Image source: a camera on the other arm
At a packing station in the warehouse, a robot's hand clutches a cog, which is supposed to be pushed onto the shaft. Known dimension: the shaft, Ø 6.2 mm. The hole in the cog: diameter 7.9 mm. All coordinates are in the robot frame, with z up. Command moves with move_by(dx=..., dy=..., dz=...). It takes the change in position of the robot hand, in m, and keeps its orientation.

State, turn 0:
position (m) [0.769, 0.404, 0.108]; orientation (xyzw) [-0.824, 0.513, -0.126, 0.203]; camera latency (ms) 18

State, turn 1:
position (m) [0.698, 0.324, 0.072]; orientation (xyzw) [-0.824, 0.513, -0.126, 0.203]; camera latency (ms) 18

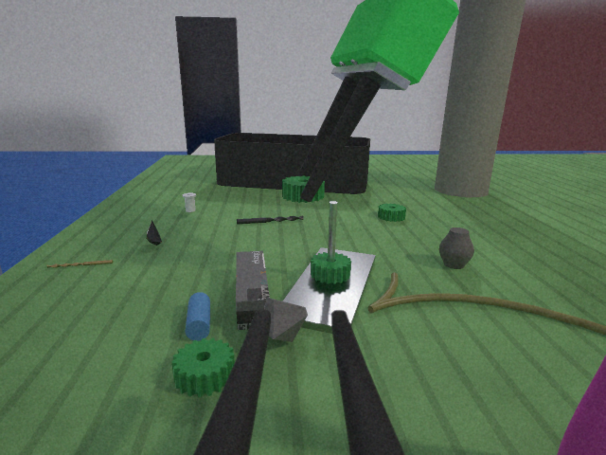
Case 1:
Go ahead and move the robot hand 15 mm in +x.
move_by(dx=0.015, dy=0.000, dz=0.000)

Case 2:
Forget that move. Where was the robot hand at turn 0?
[0.769, 0.404, 0.108]
